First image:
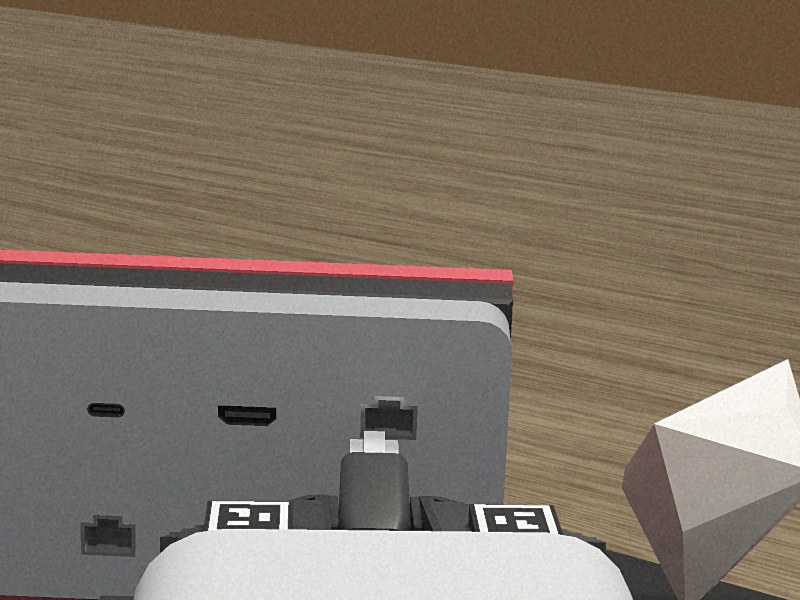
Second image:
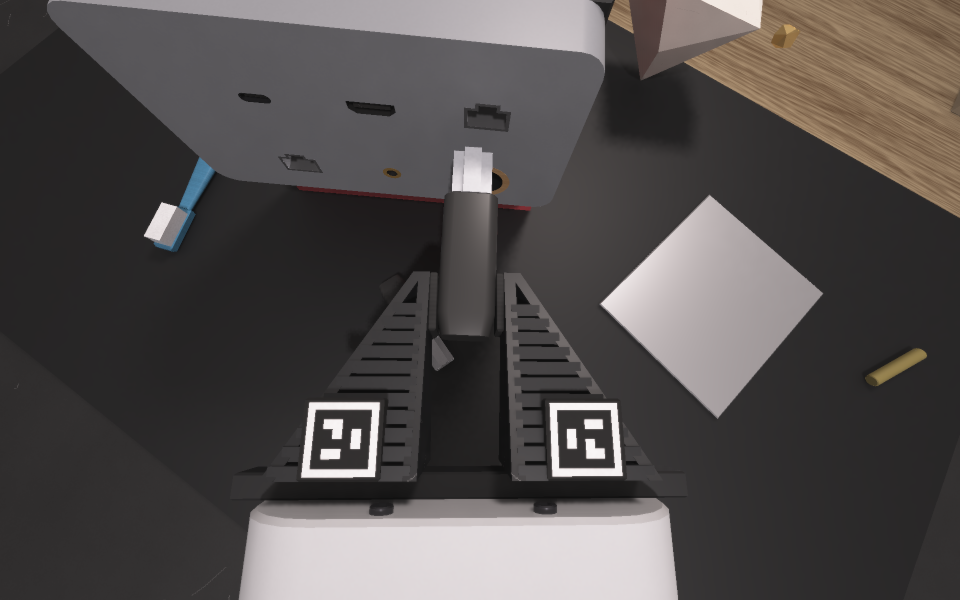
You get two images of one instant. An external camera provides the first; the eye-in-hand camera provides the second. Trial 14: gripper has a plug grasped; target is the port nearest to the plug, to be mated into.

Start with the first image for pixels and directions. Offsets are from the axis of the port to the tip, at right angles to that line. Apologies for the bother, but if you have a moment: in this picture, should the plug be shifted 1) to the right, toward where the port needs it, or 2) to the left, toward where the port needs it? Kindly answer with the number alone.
1

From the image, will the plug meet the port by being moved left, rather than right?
No

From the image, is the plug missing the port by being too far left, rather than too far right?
Yes

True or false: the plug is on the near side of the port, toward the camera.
False

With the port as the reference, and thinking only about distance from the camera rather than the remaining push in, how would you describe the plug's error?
Further from the camera than the target

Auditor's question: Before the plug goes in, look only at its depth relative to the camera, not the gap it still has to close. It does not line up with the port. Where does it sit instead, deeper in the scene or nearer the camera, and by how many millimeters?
Deeper in the scene, 4.0 mm

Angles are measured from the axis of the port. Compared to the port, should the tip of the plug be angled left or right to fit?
Right.

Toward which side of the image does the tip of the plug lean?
Left
